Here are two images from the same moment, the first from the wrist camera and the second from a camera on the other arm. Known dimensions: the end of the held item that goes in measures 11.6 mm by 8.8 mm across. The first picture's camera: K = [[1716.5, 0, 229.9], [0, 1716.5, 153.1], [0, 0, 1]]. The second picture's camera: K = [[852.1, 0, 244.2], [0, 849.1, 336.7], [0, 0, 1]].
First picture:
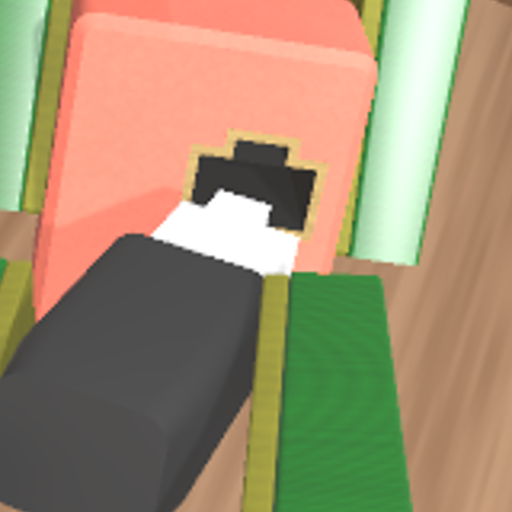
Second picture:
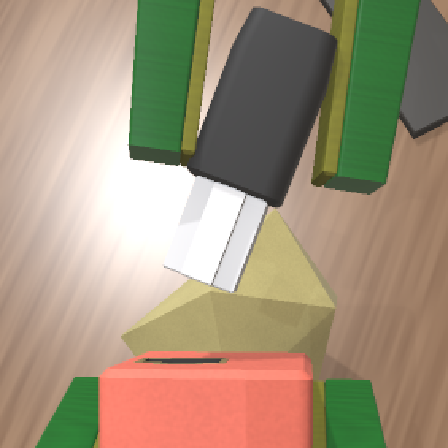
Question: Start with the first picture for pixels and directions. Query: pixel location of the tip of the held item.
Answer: [234, 248]
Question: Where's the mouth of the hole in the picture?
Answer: [252, 193]
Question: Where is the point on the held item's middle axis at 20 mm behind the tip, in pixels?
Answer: [165, 338]
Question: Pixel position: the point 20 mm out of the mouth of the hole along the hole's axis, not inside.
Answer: [268, 292]
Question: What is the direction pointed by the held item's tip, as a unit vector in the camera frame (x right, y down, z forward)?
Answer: [0.29, -0.33, 0.90]
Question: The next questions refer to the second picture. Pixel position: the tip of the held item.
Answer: [199, 280]
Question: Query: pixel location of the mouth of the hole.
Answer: [183, 360]
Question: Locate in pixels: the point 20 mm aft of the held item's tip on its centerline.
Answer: [245, 160]
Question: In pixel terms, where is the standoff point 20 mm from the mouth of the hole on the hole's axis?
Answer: [183, 234]
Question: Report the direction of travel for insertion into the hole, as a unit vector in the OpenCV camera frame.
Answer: [0.00, 1.00, 0.06]
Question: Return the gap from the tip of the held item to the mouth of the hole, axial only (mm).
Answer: 12.8
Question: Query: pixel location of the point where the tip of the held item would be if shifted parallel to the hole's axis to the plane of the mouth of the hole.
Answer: [199, 360]
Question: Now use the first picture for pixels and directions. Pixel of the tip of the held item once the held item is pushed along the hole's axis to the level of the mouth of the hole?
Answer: [226, 188]
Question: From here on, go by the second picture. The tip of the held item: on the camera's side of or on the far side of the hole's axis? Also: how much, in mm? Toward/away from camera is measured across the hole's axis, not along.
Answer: 0.5 mm to the camera's side
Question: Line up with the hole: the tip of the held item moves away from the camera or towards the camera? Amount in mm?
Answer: 0.5 mm away
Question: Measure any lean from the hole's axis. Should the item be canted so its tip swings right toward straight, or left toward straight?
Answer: Right
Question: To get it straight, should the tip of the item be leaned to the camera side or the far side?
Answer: Lean it 4° to the camera side.
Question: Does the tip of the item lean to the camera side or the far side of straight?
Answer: It leans to the far side, by 4°.
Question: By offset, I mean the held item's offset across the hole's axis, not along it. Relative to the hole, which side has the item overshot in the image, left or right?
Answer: Right
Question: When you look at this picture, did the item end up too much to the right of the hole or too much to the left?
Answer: right
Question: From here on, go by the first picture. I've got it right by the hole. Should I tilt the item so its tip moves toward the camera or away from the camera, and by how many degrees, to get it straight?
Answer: Tip toward the camera, 8°
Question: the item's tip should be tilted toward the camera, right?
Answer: yes
